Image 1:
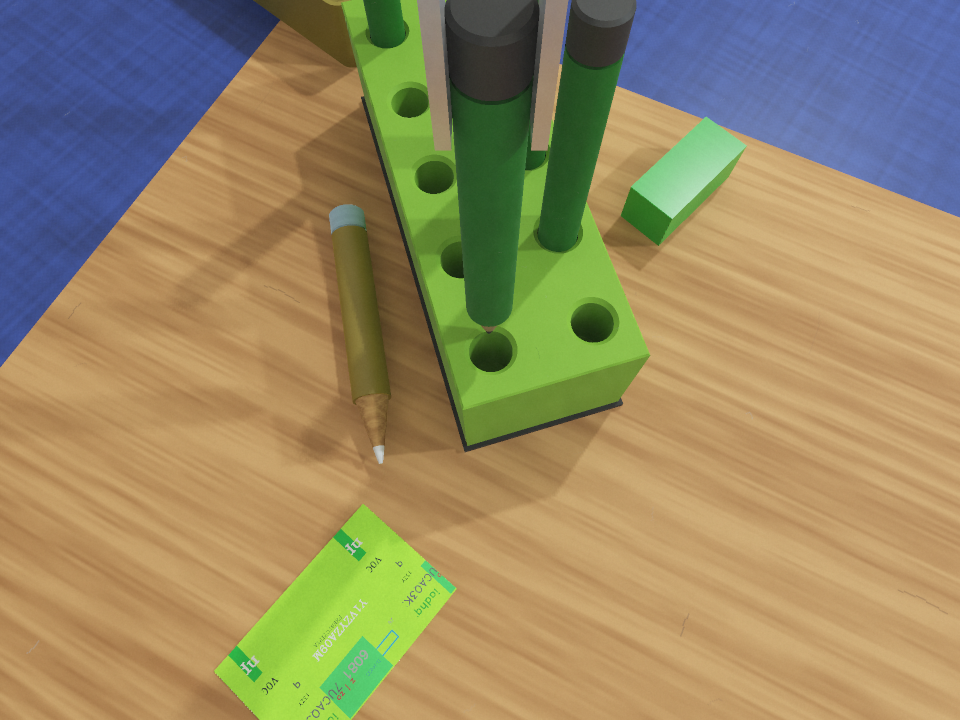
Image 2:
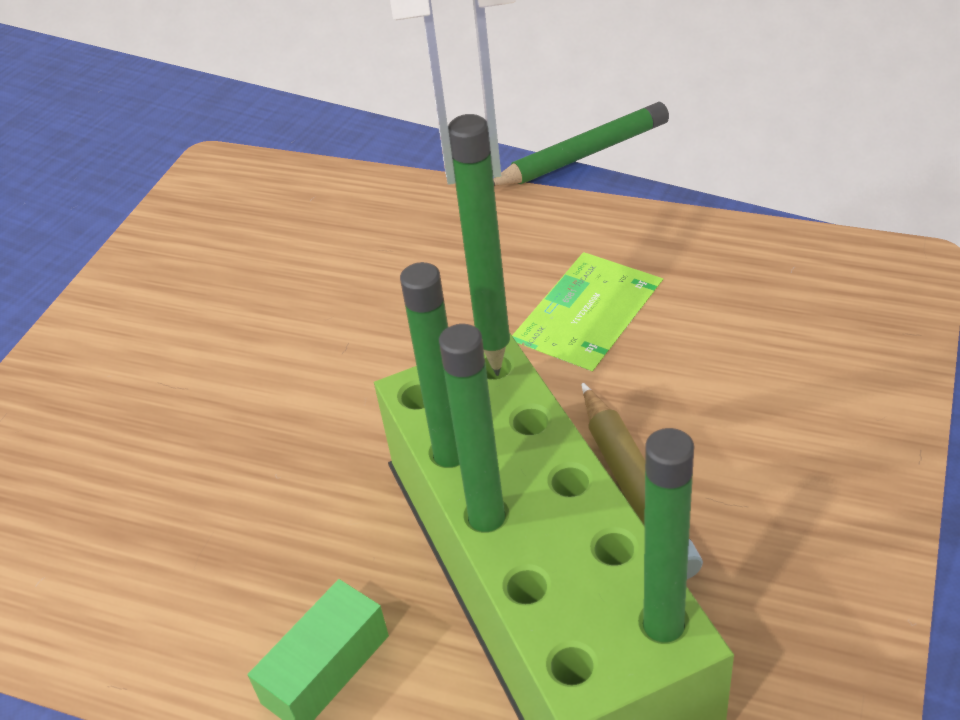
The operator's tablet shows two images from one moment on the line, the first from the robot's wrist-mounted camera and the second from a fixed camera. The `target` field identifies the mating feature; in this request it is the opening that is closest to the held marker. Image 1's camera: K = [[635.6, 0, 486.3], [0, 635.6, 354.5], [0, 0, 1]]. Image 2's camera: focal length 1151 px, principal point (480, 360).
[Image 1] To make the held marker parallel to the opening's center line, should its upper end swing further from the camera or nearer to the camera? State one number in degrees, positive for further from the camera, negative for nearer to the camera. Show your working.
If it were straight, the held marker would be seen about 22° from end-on
It's seen about 22° from end-on
Its upper end leans 22 - 22 = 0°
Answer: 0
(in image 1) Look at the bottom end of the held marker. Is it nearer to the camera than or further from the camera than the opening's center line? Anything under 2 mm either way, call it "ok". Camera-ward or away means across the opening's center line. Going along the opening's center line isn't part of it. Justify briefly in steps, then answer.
Image 1: leading end at (489, 331), opening at (490, 349)
Image 2: leading end at (497, 374), opening at (494, 364)
Let g be the gap along the axis, d the offset away from image 1's camera, and s the offset to the right in image 1
s ≈ -0.7 mm
In image 1 it looks 6.6 mm out along the axis: 0.35 g + 0.94 d = 6.6
In image 2 it looks -4.8 mm out along the axis: 0.71 g - 0.71 d - 0.02 s = -4.8
Solving: g = 0.2 mm, d = 7.0 mm
Answer: Further
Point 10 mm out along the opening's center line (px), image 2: (492, 350)
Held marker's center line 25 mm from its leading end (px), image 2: (492, 337)
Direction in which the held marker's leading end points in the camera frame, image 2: [0.09, 0.70, 0.70]
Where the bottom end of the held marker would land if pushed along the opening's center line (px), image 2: (497, 375)
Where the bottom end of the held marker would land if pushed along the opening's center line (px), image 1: (489, 332)
